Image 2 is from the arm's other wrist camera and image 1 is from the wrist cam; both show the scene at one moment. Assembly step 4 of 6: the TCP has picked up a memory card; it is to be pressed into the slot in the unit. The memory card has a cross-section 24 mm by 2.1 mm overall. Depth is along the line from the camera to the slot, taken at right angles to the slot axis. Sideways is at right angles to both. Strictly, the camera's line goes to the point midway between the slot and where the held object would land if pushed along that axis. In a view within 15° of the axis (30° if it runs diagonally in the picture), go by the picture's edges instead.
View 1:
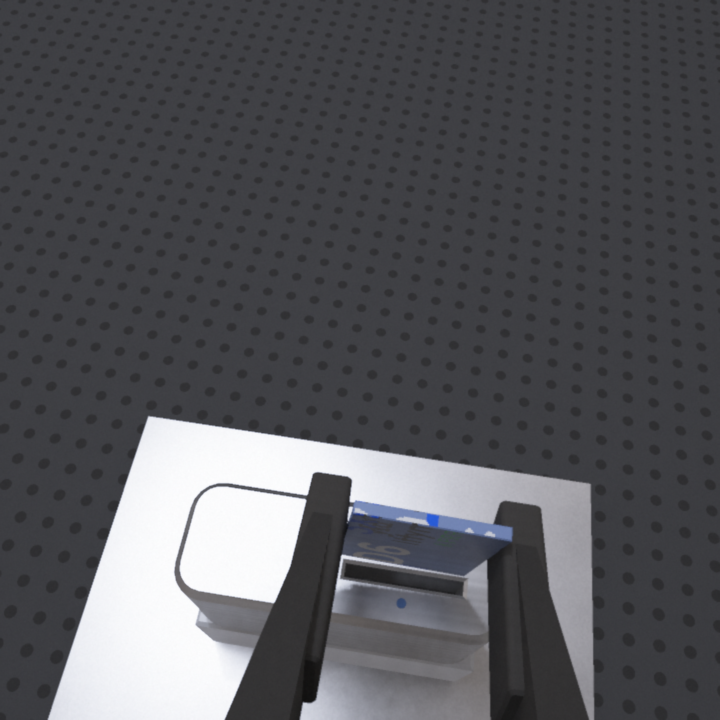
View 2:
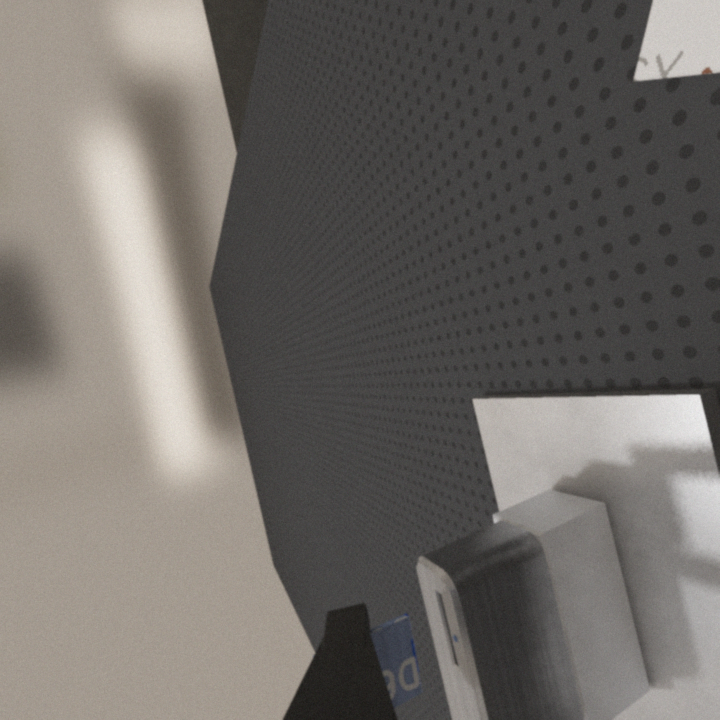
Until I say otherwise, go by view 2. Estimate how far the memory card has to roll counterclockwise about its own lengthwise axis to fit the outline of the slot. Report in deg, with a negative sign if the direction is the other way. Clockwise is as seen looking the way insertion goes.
0.0
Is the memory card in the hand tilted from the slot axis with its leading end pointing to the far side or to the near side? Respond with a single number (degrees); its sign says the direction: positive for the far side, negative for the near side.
4.1
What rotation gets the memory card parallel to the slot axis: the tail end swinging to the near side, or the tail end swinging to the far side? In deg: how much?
Far side, 4.1°
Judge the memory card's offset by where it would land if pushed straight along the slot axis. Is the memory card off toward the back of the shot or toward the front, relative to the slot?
Toward the back
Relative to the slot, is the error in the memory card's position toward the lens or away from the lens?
Away from the lens
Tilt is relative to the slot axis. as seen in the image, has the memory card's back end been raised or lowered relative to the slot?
it's been raised.
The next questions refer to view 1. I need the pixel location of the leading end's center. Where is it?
(402, 560)
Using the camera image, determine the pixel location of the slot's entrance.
(404, 578)
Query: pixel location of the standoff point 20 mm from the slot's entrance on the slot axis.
(413, 555)
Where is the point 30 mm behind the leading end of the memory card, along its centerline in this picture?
(431, 523)
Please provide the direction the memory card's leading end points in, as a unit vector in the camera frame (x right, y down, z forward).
[-0.09, 0.44, 0.89]
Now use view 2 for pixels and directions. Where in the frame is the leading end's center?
(414, 652)
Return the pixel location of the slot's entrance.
(447, 630)
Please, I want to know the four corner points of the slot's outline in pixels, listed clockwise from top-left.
(436, 592), (440, 595), (458, 670), (453, 665)
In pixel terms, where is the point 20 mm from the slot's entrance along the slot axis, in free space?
(394, 659)
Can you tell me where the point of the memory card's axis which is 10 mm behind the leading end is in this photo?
(387, 666)
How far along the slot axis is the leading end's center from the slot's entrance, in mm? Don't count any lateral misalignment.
13 mm
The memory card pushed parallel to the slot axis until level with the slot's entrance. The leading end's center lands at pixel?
(447, 634)
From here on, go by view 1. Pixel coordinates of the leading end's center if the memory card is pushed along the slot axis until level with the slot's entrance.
(396, 574)
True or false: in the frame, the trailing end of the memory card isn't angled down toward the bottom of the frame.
False
